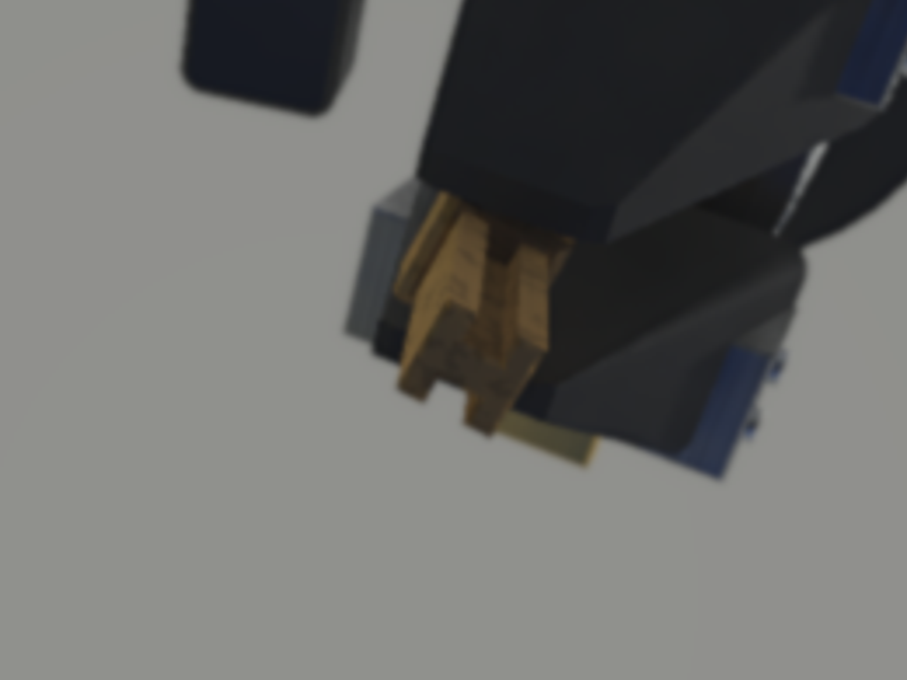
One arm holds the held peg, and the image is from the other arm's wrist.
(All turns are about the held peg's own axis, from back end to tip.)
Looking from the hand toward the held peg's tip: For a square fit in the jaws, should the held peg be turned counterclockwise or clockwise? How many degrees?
Clockwise, 14 degrees
